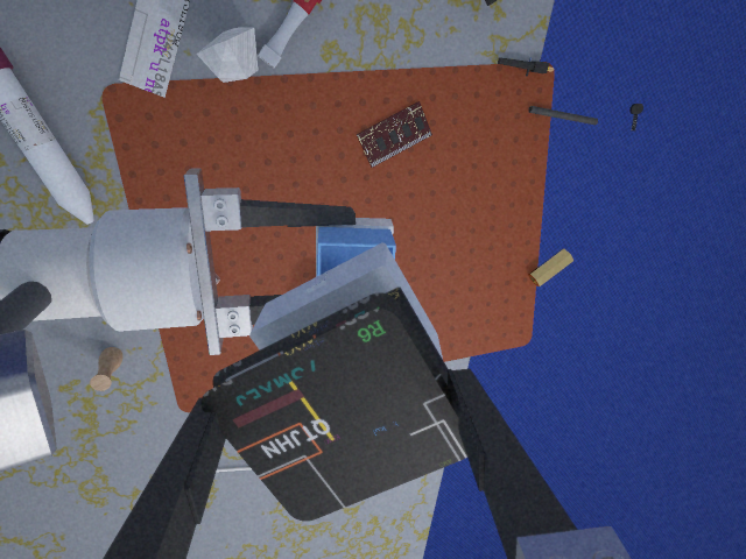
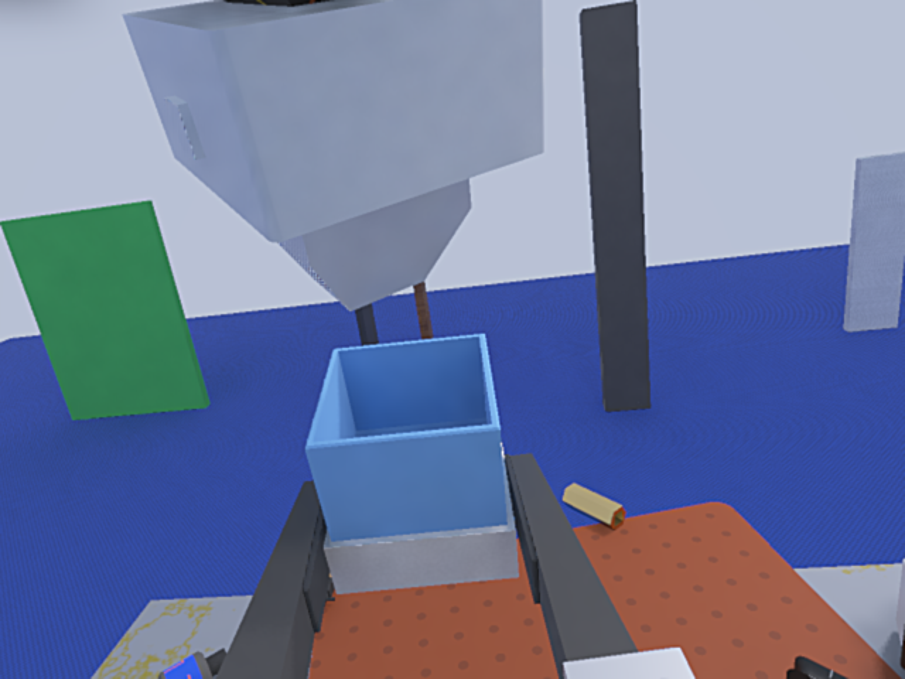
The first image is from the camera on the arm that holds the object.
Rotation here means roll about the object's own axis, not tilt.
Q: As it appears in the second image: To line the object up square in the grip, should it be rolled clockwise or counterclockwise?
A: Clockwise
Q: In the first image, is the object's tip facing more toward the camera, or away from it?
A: Away
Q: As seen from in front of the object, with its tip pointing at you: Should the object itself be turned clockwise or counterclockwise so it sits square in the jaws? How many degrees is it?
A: Counterclockwise, 24.6°
